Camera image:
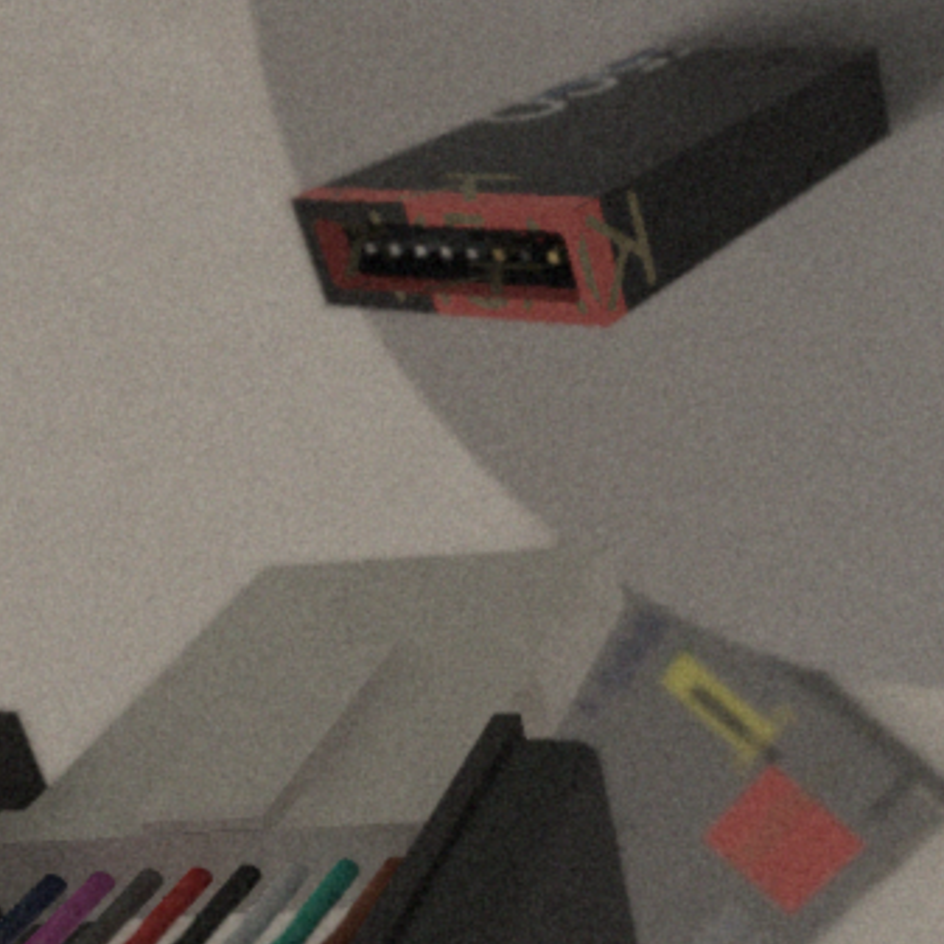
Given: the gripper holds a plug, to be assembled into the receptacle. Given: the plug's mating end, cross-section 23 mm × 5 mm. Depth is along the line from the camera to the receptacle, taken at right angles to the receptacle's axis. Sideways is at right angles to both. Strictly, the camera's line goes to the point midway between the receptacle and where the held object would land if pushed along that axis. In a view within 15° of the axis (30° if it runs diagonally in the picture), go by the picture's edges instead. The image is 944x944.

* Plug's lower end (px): [446, 583]
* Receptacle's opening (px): [443, 260]
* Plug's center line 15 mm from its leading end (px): [308, 765]
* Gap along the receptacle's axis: 14.3 mm
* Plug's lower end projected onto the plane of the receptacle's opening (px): [596, 463]
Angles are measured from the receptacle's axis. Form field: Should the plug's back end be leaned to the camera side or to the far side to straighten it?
The back end should be leaned 15° to the far side.
